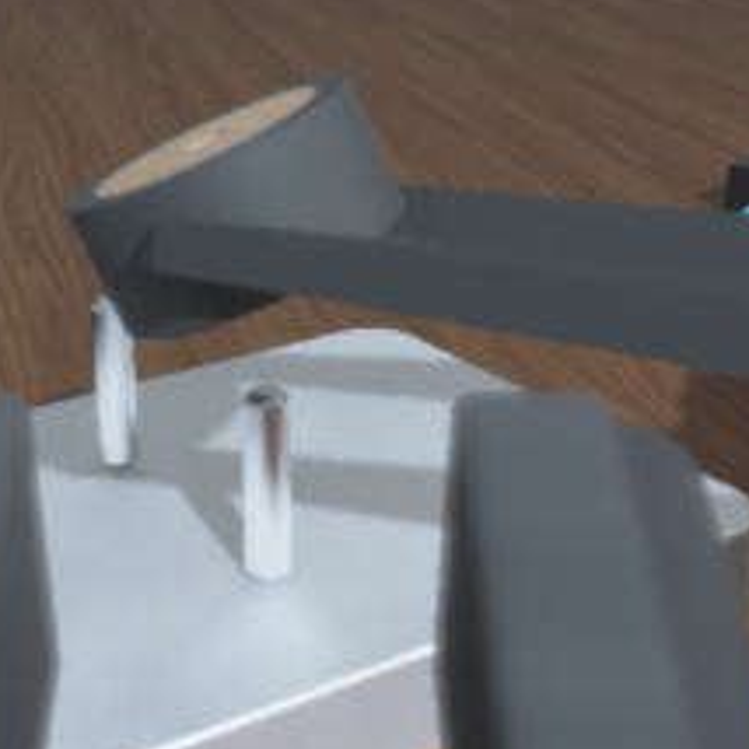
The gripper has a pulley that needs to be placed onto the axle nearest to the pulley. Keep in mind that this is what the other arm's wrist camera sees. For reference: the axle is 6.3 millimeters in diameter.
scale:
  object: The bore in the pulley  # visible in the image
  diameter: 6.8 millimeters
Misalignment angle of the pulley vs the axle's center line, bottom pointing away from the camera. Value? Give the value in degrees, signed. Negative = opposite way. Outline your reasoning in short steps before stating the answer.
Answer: If it were straight, the pulley would be seen about 72° from end-on
It's seen about 78° from end-on
Its tail end leans 78 - 72 = 6° away from the camera, so its bottom points toward the camera
Answer: -6
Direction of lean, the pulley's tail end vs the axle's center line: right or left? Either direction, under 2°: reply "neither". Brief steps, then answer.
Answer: Bottom at (265, 270)
10 mm back along its center line: (233, 202)
If it were straight, that would be at (264, 197)
The difference has a component of 31.1 px left
At about 7.67 px/mm, that's 31.1 / 7.67 = 4.1 mm
Its tail end leans asin(4.1 / 10) = 24° that way, so its bottom points right
Answer: left
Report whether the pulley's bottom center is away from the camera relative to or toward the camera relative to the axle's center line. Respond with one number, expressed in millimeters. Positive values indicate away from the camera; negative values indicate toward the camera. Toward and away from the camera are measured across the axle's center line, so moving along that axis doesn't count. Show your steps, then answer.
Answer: Bottom at (265, 270), axle at (265, 389)
Gap along the axis ≈ 16.2 mm
Pushed straight on, it lands at (267, 383)
Its miss has a component of 6.2 px away from the camera
Scale that way ≈ 2.83 px/mm
Offset = 6.2 / 2.83 = 2.2 mm
Answer: 2.2
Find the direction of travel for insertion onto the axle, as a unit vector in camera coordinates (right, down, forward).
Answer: [0.01, 0.93, 0.36]
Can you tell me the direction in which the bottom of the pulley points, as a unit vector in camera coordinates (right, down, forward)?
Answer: [0.41, 0.87, 0.27]
